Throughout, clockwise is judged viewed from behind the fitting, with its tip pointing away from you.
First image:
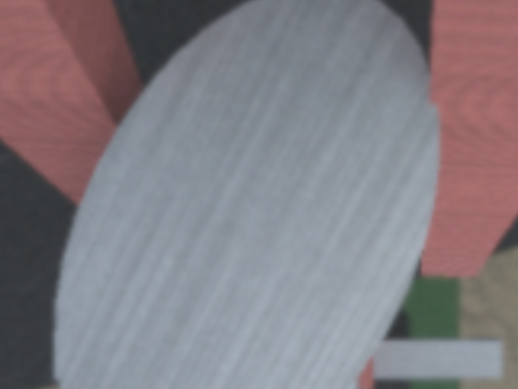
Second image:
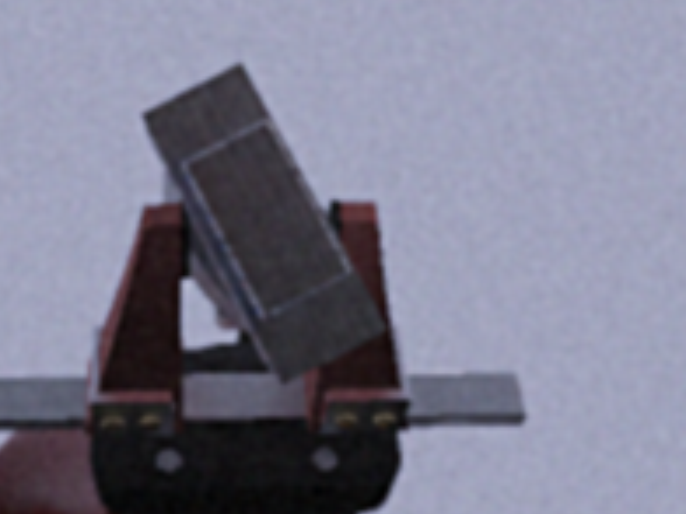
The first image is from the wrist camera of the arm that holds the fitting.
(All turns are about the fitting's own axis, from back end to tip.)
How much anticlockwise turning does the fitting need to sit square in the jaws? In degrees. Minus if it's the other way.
27
